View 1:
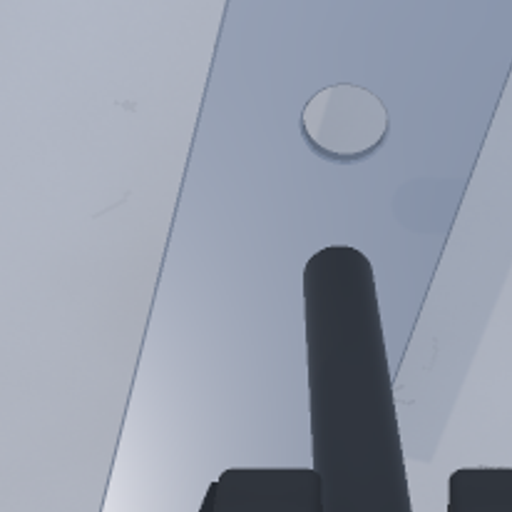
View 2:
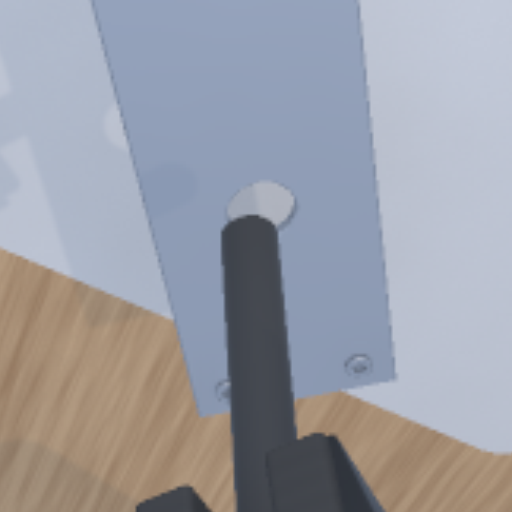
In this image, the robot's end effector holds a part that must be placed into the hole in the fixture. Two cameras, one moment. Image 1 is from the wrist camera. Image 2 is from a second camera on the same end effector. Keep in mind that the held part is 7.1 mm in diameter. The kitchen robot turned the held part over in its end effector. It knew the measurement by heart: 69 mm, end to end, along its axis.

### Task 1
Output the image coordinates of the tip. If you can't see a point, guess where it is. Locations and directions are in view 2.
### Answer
(248, 232)

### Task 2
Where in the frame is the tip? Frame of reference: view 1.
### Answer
(337, 272)

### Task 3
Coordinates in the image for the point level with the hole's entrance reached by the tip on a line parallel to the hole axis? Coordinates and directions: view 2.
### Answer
(236, 162)

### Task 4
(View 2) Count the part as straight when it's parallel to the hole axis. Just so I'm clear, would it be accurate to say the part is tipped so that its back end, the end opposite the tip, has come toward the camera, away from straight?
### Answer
No

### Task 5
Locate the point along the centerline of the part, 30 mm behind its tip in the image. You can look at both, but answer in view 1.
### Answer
(359, 469)

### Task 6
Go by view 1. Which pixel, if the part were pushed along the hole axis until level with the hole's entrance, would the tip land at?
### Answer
(342, 195)

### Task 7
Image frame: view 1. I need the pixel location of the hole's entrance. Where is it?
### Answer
(344, 124)

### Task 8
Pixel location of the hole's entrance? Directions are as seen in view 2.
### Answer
(261, 211)

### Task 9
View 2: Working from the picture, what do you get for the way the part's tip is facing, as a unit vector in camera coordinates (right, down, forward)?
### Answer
[0.03, -0.80, 0.60]

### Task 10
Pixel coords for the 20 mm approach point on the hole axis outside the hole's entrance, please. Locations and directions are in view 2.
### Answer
(279, 305)

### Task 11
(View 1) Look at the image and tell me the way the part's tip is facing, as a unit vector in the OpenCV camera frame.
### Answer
[-0.09, -0.38, 0.92]

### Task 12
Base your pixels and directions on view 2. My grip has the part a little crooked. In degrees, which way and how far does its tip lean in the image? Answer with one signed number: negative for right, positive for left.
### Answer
-4°

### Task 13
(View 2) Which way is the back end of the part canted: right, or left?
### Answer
It's canted left.

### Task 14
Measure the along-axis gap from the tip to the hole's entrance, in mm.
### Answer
15.4 mm

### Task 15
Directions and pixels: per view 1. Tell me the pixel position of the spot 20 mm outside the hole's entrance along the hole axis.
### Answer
(338, 221)

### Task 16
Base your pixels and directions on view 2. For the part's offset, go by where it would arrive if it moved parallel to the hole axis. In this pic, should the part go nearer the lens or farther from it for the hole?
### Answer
Farther

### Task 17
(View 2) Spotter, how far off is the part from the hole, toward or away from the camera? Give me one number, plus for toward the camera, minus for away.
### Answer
+8.7 mm

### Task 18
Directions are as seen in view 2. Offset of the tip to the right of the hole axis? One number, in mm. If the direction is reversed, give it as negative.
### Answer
-2.1
